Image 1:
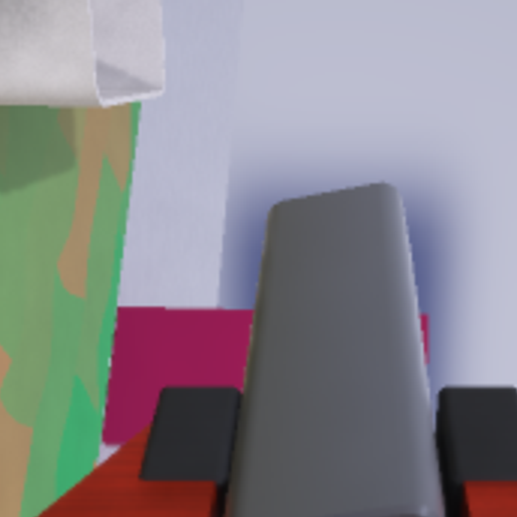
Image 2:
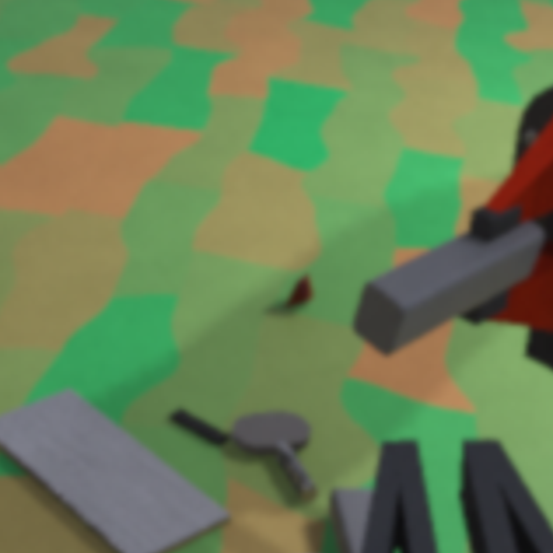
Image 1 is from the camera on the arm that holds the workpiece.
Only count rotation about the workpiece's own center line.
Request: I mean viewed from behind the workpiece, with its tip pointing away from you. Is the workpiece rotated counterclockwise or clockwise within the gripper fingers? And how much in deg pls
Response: 11° counterclockwise
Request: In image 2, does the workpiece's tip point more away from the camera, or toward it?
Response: toward
